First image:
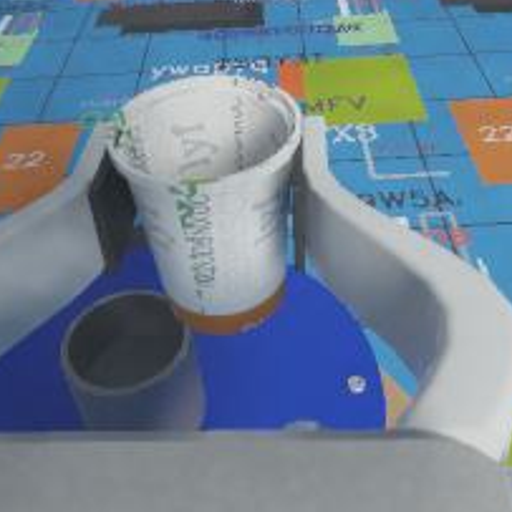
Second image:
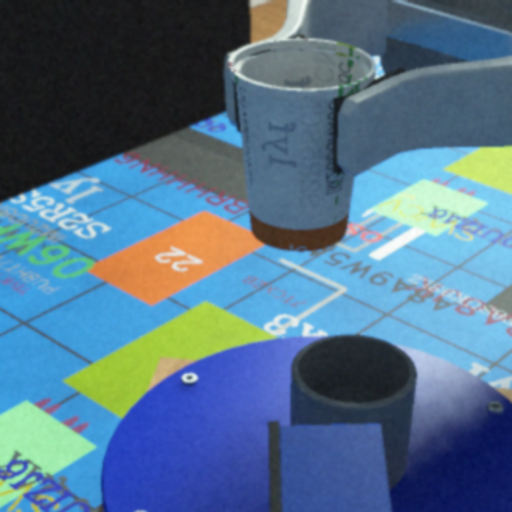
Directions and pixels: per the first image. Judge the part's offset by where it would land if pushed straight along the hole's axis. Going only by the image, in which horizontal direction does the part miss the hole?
Rightward

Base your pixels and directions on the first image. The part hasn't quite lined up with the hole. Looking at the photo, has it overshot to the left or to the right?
It has overshot to the right.

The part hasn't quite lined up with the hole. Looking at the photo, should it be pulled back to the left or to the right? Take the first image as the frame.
It should be pulled back to the left.

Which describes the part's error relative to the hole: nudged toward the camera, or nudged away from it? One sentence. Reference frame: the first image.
It's nudged toward the camera.
